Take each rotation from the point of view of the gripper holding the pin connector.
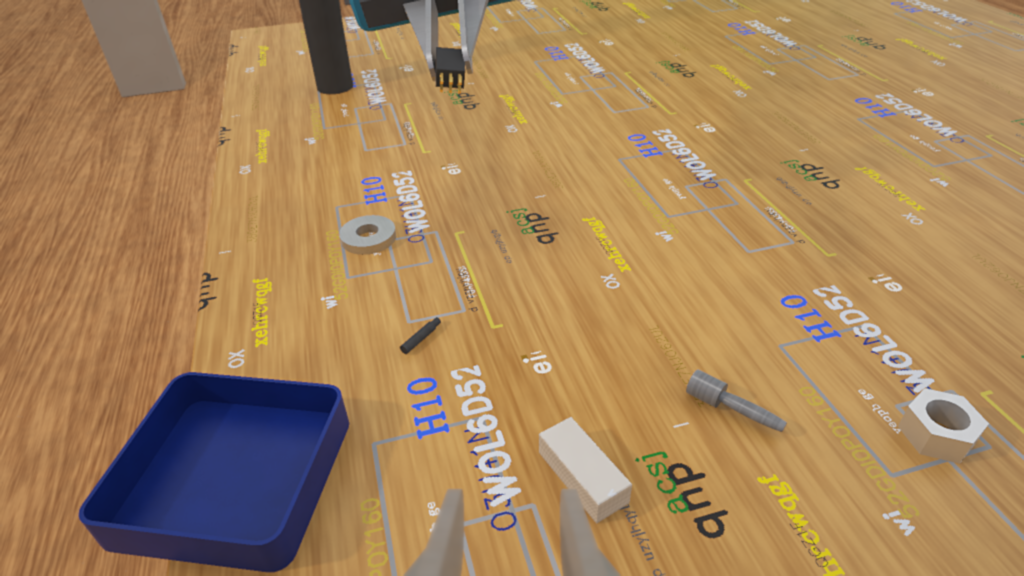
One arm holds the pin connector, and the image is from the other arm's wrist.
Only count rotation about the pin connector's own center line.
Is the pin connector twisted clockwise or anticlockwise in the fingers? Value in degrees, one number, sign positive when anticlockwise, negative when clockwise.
17

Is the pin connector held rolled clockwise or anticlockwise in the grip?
anticlockwise
